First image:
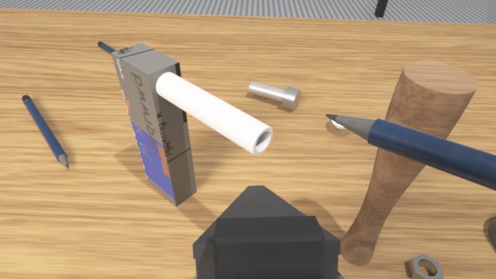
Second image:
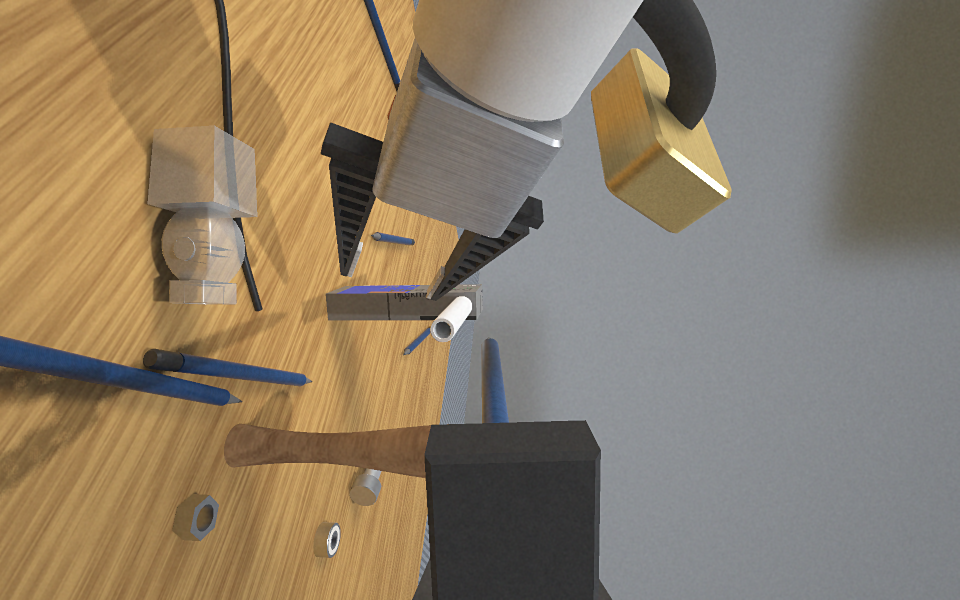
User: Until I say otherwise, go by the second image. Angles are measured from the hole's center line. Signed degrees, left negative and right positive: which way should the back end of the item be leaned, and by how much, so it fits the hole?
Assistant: -7.1°
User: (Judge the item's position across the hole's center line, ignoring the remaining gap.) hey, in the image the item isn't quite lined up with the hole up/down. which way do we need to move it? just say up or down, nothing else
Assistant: down
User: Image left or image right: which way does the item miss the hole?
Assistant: Image right
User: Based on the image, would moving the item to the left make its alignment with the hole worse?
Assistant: No
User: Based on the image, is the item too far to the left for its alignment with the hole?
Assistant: No
